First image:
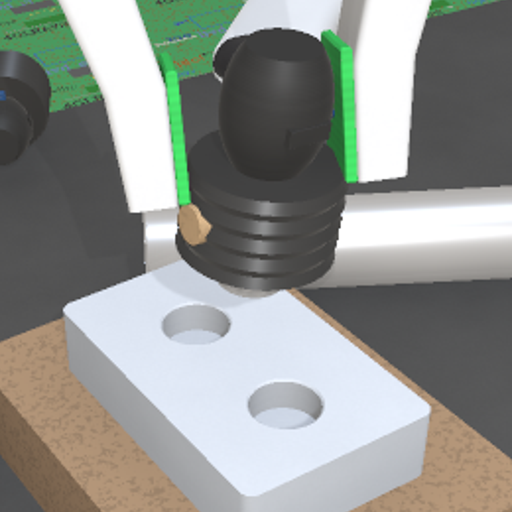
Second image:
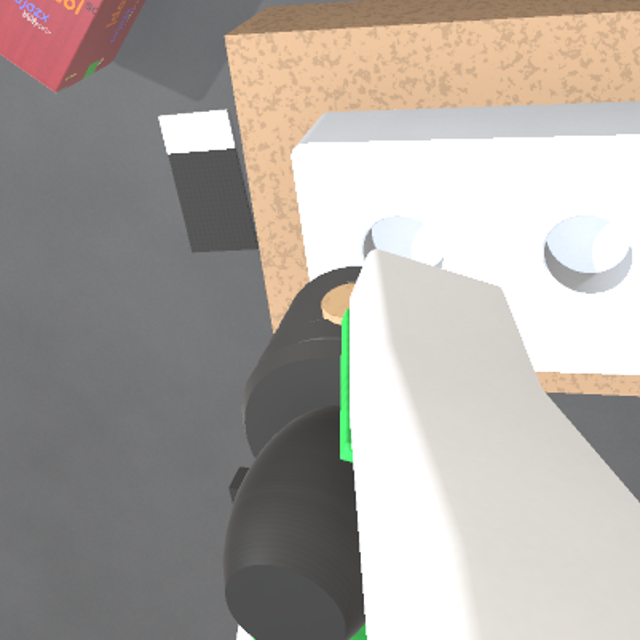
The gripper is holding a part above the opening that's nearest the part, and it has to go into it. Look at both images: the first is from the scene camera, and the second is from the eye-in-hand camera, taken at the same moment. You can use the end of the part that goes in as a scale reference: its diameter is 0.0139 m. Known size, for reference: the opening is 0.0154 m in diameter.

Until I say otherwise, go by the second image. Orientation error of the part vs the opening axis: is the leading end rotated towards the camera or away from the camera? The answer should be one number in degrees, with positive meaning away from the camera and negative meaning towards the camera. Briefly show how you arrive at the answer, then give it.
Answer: If it were straight, the part would be seen about 35° from end-on
It's seen about 41° from end-on
Its rear end leans 41 - 35 = 6° away from the camera, so its leading end points towards the camera
=> -6

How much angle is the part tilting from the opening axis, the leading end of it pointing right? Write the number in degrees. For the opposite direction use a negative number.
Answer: 1

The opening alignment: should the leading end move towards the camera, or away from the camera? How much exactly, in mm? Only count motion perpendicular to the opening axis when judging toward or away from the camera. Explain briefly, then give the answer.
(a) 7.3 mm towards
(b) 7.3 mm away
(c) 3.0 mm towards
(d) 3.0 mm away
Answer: The second image: leading end at (396, 320), opening at (402, 255)
The first image: leading end at (249, 278), opening at (285, 403)
Let g be the gap along the axis, d the offset away from the second image's camera, and s the offset to the right in the second image
s ≈ 3.0 mm
In the second image it looks 9.3 mm out along the axis: 0.51 g + 0.86 d - 0.01 s = 9.3
In the first image it looks 24.0 mm out along the axis: 0.76 g + 0.15 d + 0.63 s = 24.0
Solving: g = 30.5 mm, d = -7.3 mm
=> b
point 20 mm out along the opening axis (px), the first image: (288, 326)
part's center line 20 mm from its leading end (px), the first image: (263, 188)
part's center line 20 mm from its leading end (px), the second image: (359, 416)
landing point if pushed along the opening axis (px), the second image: (429, 228)
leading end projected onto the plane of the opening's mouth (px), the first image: (247, 398)

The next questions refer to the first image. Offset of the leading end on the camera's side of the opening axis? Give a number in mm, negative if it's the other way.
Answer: -1.4

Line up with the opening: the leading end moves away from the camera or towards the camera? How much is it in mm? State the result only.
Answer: towards, 1.4 mm
